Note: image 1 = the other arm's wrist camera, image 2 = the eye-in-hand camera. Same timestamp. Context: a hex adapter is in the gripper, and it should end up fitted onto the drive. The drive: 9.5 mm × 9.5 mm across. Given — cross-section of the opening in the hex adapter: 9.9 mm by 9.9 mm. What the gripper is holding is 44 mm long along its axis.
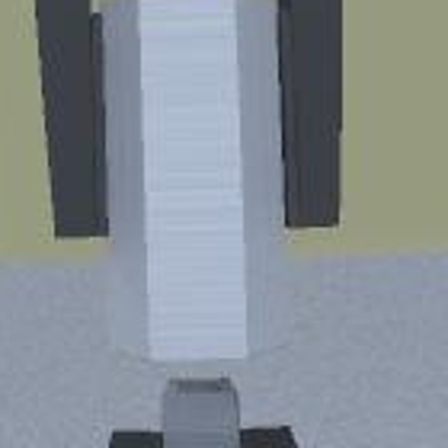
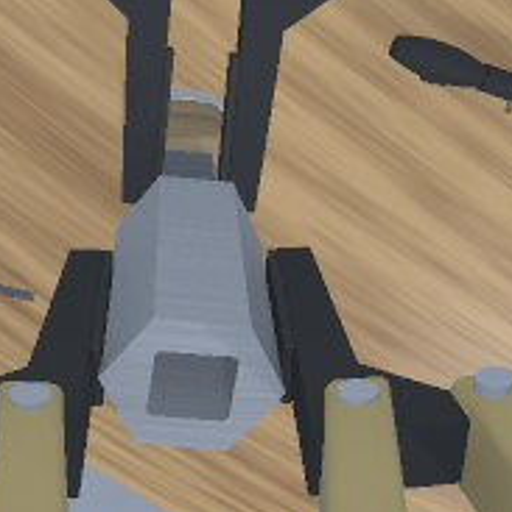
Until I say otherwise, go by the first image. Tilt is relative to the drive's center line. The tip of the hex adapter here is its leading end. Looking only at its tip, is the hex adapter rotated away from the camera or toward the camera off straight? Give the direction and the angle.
Toward the camera, 6°

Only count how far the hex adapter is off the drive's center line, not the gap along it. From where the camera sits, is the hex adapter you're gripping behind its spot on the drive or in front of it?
In front

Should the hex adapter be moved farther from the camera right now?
Yes
